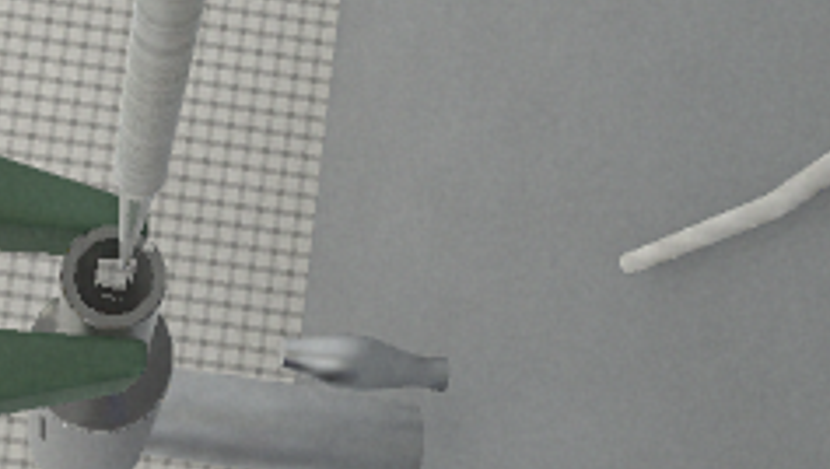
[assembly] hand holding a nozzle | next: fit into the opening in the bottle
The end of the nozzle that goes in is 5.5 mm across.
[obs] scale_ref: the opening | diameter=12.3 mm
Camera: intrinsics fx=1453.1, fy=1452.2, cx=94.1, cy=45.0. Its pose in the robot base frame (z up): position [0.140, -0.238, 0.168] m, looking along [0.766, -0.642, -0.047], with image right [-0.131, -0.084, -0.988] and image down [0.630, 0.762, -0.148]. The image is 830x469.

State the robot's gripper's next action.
It's lined up and straight, so slide it straight in.

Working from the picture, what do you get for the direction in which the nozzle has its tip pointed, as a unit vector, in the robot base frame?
[0.96, -0.26, -0.08]

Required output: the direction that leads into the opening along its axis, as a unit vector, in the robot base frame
[0.96, -0.26, -0.07]

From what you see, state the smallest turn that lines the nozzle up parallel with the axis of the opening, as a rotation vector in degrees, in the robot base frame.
[0, 0, 0]

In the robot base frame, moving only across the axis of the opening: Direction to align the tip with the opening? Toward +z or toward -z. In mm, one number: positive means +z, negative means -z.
1.4
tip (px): [124, 266]
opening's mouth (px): [113, 276]
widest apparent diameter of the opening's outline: 79 px
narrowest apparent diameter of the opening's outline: 77 px
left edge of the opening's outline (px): [74, 268]
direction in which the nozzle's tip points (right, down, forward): [-0.03, 0.42, 0.91]
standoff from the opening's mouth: 0.2 mm
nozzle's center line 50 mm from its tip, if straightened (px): [145, 153]
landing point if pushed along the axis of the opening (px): [123, 266]
